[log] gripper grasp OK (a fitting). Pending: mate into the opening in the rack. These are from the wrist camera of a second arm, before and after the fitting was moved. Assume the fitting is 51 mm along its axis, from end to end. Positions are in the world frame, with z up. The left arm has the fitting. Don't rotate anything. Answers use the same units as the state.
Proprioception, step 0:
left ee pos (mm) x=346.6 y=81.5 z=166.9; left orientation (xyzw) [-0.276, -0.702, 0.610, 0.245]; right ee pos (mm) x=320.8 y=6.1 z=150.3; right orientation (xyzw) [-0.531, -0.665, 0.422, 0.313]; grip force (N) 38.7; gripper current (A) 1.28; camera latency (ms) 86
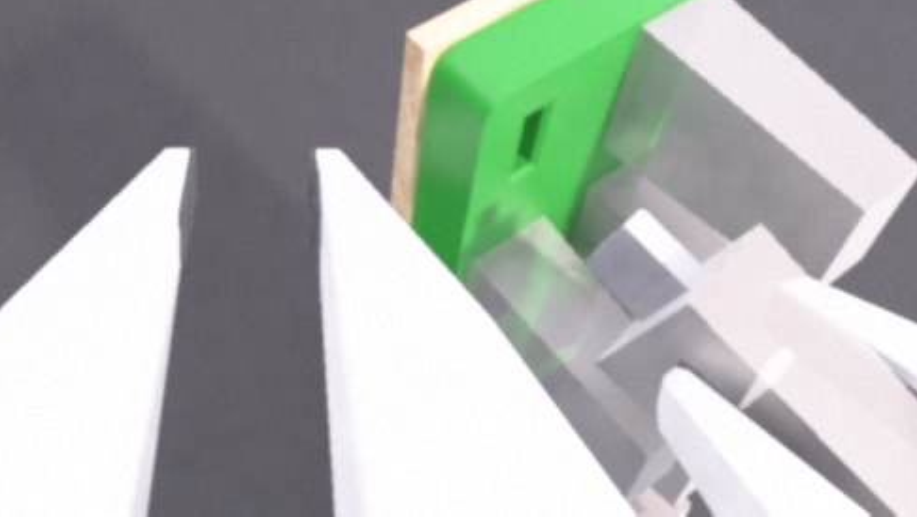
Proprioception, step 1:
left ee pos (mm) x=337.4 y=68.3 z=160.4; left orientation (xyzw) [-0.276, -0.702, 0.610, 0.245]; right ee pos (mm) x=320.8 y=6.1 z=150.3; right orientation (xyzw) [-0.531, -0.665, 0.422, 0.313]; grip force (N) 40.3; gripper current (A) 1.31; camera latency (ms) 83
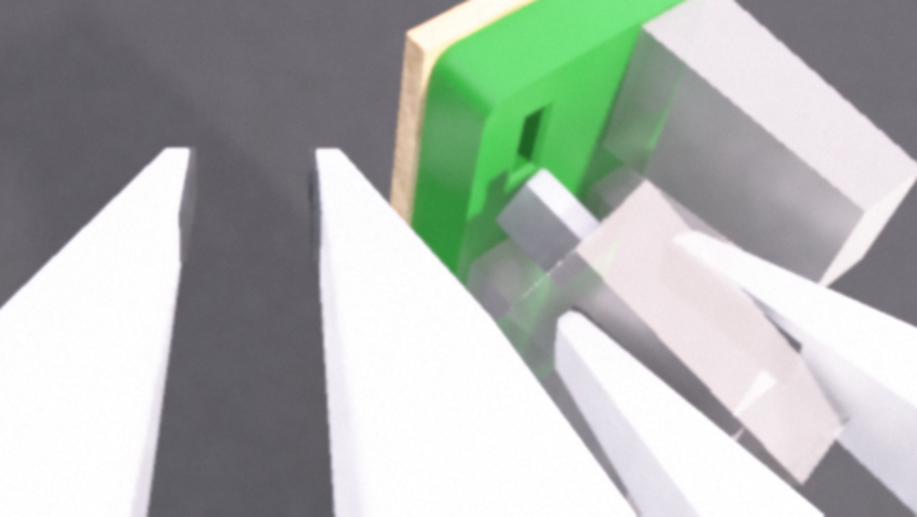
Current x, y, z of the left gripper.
x=337.4 y=68.3 z=160.4
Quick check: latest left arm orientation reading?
[-0.276, -0.702, 0.610, 0.245]
